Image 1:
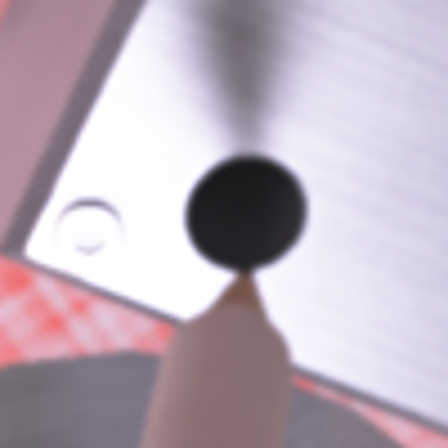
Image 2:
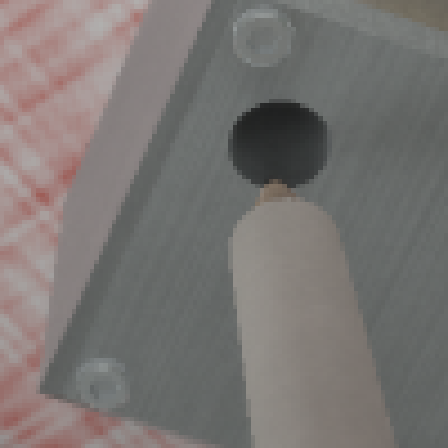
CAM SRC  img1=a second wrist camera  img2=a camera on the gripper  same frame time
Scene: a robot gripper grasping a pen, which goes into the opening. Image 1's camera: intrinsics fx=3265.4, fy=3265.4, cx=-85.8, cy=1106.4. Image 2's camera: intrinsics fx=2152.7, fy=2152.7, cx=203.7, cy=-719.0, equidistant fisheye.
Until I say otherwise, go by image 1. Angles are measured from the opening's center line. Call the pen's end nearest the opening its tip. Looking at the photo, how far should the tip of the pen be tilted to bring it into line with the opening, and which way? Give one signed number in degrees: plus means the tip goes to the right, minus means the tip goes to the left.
-8°
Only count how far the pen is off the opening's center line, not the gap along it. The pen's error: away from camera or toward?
Away from the camera.
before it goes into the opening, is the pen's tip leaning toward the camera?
no
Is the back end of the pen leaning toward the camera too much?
Yes
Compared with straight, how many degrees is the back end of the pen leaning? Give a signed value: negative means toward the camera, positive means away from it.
-5°
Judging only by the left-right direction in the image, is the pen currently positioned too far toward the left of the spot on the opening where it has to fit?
Yes
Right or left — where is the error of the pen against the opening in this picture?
Left
